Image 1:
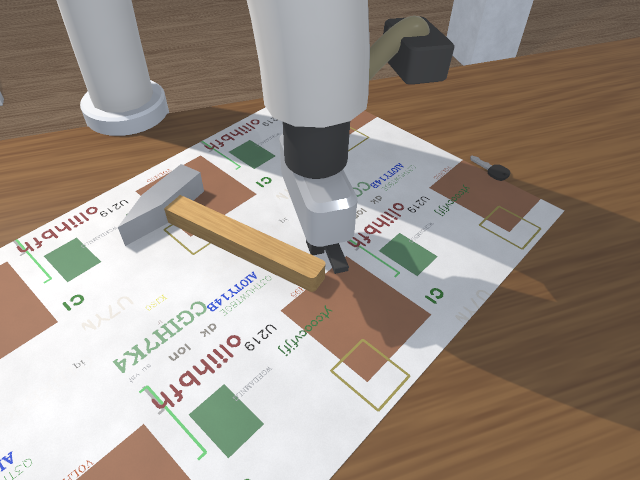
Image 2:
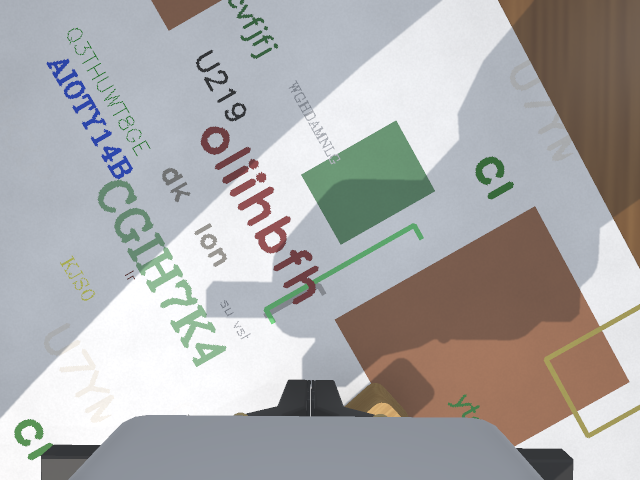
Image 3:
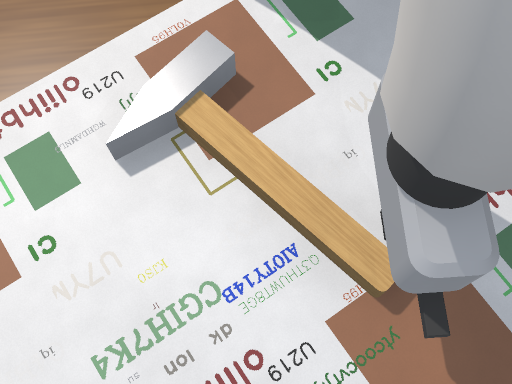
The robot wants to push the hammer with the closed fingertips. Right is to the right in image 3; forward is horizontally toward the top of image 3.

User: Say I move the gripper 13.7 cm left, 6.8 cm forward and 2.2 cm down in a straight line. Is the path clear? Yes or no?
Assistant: No
